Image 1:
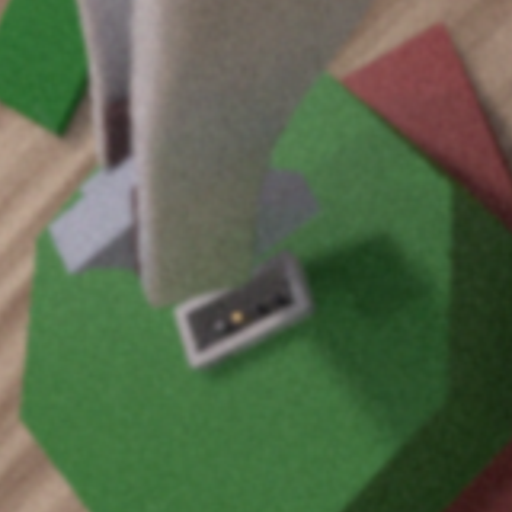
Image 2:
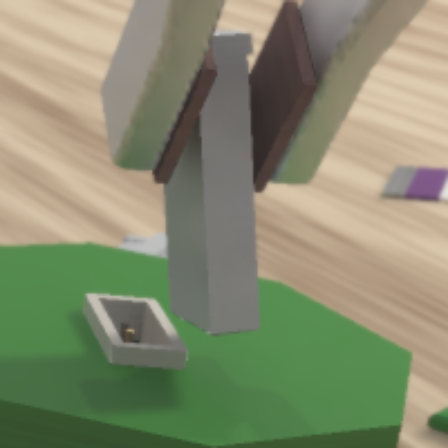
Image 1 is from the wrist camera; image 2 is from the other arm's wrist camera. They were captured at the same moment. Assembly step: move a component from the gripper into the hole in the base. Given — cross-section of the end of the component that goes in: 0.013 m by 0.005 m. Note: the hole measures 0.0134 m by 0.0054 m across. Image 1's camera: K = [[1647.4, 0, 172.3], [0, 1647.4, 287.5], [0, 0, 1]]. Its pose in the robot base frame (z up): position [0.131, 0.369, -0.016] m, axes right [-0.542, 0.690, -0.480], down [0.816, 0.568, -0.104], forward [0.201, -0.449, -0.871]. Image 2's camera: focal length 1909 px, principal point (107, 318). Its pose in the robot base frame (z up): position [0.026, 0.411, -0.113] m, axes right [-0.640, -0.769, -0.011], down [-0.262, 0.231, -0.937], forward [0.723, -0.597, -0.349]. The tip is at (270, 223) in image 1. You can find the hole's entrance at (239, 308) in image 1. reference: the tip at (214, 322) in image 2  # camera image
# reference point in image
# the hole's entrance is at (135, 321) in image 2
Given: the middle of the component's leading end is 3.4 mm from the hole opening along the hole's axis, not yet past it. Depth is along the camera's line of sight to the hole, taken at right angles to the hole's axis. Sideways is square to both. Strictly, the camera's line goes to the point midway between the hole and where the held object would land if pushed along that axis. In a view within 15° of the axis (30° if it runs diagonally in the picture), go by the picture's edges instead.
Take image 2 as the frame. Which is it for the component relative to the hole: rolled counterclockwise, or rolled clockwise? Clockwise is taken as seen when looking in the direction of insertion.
counterclockwise
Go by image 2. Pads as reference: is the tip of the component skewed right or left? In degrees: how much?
right, 10°
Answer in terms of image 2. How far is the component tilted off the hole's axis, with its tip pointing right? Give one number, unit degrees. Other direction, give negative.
+13
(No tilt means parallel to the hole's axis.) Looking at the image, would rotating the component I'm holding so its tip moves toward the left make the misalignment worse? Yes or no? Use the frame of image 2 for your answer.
No
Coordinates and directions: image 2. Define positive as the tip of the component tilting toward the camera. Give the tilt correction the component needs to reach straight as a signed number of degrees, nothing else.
-6
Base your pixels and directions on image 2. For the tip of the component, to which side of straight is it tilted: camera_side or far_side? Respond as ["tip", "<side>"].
["tip", "camera_side"]
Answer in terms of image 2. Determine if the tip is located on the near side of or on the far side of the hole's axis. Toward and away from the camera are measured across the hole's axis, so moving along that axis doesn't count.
near side
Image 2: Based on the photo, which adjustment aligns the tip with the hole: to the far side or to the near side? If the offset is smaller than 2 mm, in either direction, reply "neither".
far side
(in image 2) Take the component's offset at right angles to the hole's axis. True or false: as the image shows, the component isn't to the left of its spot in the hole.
True
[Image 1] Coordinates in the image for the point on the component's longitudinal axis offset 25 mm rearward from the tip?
(129, 212)
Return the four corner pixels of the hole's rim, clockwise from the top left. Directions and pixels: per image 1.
(185, 313), (281, 261), (295, 303), (197, 354)
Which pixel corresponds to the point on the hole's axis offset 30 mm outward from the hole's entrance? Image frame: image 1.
(86, 234)
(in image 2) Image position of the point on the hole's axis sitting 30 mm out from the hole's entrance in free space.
(184, 35)
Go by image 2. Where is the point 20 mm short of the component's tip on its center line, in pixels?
(204, 121)
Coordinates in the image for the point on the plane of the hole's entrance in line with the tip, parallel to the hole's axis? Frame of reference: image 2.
(208, 354)
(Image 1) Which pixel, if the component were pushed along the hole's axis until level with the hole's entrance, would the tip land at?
(285, 232)
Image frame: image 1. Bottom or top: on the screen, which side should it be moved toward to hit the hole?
bottom
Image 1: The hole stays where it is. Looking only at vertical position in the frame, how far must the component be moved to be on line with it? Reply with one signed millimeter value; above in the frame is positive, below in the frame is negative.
-10 mm
